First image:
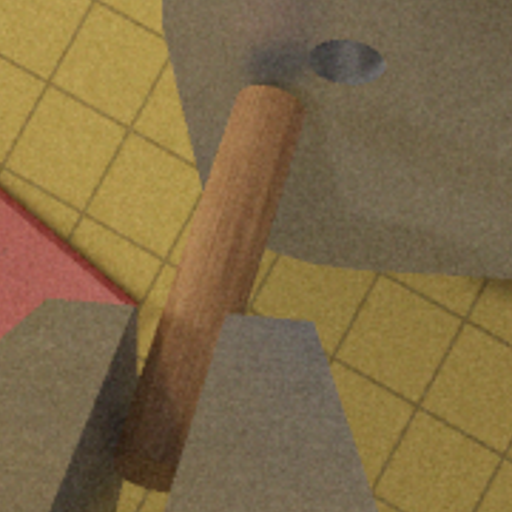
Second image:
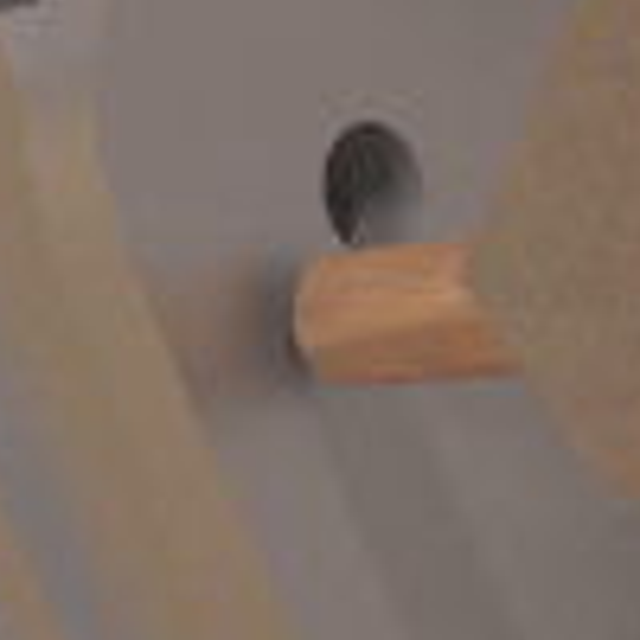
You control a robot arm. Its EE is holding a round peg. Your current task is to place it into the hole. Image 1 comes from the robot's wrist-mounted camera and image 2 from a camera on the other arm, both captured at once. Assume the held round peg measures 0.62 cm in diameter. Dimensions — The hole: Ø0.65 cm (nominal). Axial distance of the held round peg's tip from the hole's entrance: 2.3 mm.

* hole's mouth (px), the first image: (346, 62)
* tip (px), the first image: (271, 107)
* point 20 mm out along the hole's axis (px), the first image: (318, 275)
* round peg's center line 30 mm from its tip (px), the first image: (163, 433)
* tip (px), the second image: (350, 318)
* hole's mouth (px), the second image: (374, 191)
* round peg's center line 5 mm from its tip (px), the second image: (416, 312)
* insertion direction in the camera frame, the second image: [-0.74, 0.10, 0.66]
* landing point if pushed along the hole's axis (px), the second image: (316, 323)
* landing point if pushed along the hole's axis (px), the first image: (275, 84)

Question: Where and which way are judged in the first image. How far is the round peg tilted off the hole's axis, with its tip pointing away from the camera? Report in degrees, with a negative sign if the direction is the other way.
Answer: -1

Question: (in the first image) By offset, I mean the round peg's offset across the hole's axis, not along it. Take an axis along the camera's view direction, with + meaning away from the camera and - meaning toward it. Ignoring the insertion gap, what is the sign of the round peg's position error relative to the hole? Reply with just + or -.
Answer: +

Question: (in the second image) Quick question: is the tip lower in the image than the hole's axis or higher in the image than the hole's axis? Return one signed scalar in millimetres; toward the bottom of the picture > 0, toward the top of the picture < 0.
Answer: +5.5

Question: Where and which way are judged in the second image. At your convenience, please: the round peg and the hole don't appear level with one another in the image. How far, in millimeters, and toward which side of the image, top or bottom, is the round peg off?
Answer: Toward the bottom, 5.5 mm
